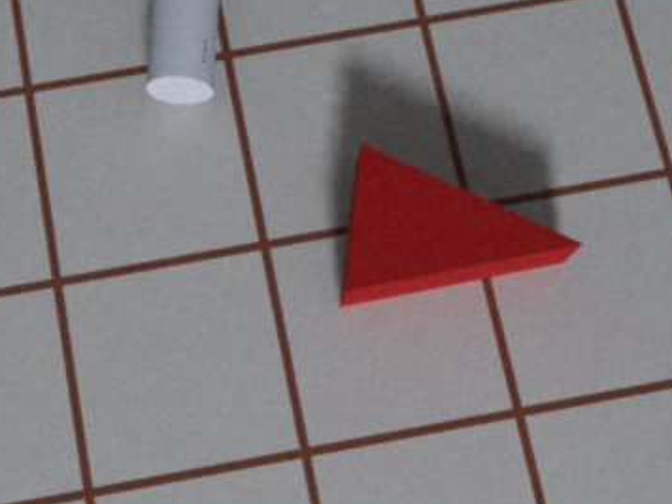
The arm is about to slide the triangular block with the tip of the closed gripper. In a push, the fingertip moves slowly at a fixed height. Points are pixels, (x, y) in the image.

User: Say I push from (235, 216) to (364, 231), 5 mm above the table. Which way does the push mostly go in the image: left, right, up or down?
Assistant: right

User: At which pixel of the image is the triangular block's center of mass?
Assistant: (424, 235)

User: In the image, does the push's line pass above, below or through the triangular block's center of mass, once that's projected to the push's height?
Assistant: Through it

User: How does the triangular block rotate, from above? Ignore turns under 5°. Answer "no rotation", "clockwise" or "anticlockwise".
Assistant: no rotation
